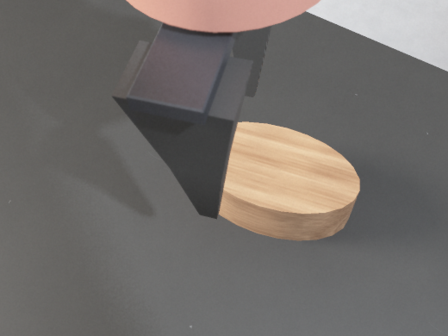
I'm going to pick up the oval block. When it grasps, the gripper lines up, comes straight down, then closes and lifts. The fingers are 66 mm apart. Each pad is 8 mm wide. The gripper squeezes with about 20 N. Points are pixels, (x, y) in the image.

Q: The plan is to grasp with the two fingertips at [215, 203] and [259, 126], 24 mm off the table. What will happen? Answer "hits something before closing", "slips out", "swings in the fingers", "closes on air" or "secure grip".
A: secure grip
